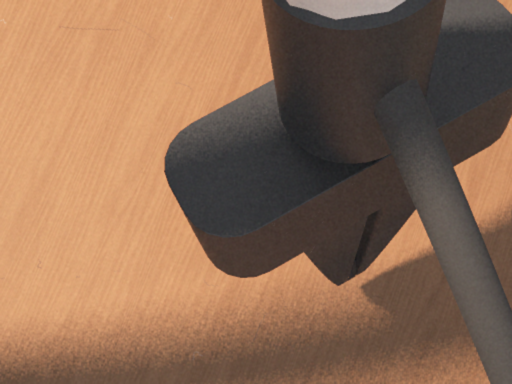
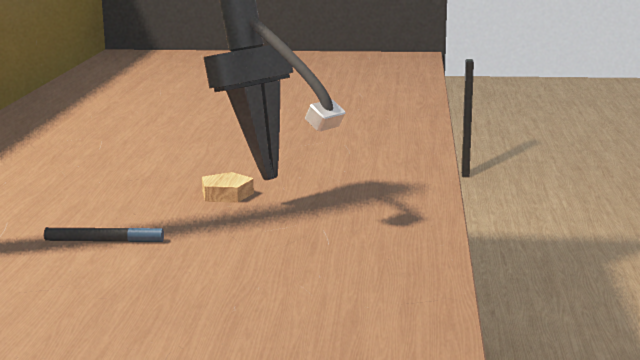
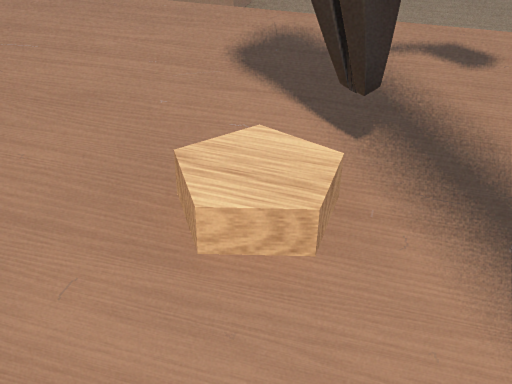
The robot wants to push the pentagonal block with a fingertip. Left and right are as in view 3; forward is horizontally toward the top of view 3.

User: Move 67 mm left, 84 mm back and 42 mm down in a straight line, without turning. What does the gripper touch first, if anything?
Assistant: The pentagonal block
